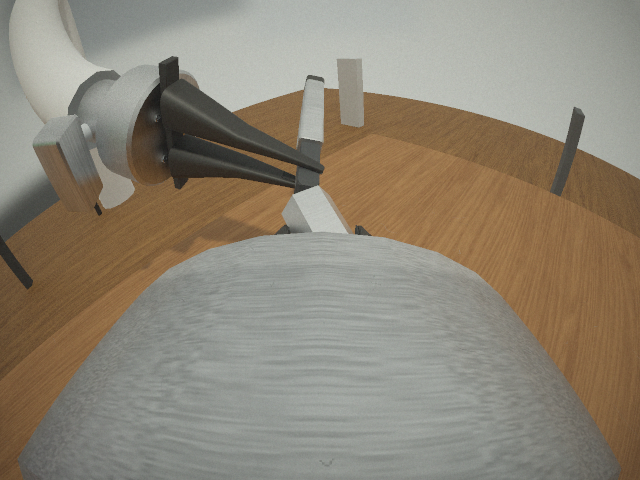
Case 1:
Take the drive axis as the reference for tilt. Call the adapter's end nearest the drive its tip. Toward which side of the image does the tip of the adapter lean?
Left

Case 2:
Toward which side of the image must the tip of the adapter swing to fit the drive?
Right

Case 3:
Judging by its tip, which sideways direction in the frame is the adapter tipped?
Left

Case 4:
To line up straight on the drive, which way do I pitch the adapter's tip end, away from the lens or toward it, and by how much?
Away from the lens, 5°

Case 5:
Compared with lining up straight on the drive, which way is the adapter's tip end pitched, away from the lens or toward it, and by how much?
Toward the lens, 5°

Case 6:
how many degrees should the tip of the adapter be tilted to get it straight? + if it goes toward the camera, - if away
-5°

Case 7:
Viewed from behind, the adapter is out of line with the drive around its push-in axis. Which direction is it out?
Counterclockwise

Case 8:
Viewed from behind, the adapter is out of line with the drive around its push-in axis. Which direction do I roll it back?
Clockwise
